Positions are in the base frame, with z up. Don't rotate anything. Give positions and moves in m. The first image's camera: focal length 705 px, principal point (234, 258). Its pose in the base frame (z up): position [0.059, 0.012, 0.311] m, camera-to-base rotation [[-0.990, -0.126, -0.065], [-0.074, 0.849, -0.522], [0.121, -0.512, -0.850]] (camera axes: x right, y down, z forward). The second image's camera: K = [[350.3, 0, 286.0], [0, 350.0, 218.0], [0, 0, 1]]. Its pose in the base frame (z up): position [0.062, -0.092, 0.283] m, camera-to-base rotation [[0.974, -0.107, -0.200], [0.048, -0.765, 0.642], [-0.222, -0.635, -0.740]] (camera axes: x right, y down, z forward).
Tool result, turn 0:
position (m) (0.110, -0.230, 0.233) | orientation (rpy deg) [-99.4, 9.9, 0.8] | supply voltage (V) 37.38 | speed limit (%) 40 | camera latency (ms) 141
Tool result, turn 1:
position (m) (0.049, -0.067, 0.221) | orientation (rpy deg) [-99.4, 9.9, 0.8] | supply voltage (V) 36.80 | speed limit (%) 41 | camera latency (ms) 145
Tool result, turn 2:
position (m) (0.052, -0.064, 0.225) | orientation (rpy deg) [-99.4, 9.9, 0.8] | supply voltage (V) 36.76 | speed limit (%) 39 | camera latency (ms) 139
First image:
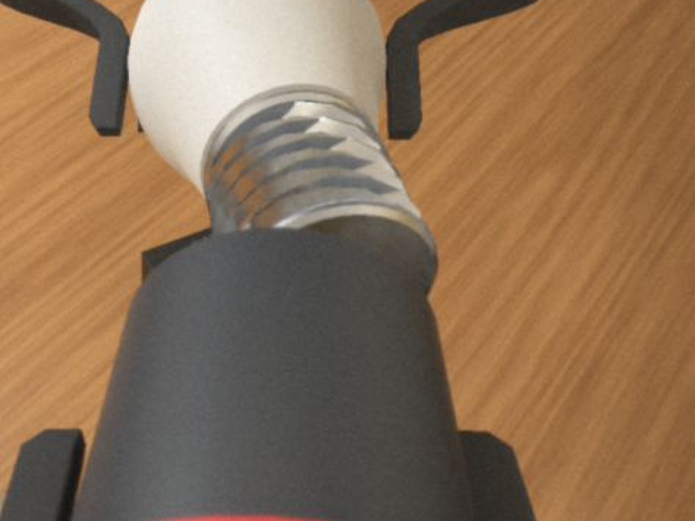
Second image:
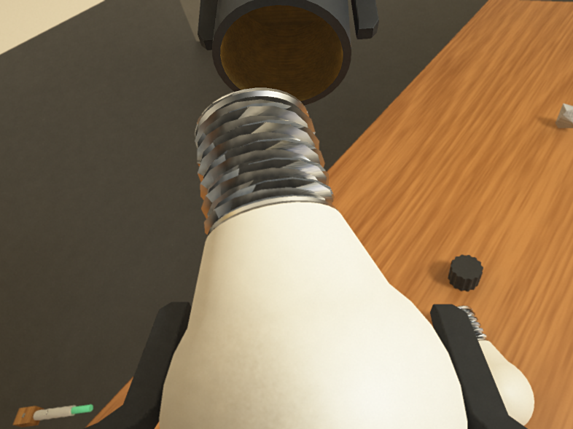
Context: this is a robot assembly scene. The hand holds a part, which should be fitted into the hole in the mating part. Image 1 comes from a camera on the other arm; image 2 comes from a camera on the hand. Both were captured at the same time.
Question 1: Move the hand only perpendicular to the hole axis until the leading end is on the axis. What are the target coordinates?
(0.059, -0.066, 0.229)
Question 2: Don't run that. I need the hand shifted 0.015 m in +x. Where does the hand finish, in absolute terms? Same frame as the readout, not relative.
(0.067, -0.064, 0.225)
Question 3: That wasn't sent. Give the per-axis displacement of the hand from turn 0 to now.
(-0.058, 0.166, -0.008)
